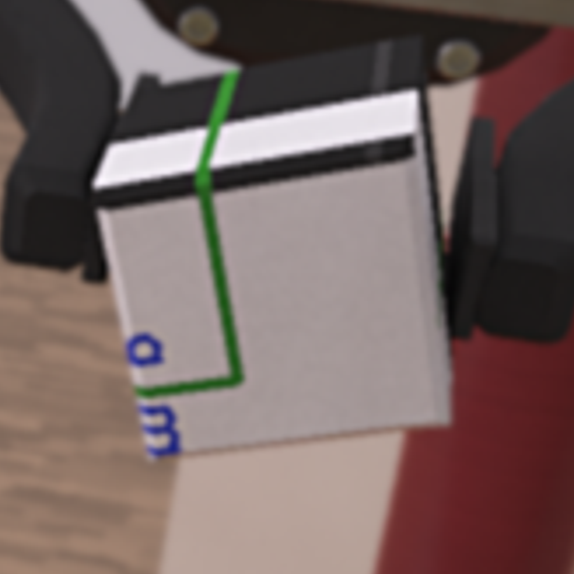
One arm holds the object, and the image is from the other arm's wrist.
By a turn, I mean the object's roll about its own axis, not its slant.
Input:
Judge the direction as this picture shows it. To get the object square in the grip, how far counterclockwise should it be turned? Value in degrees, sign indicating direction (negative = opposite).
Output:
-18
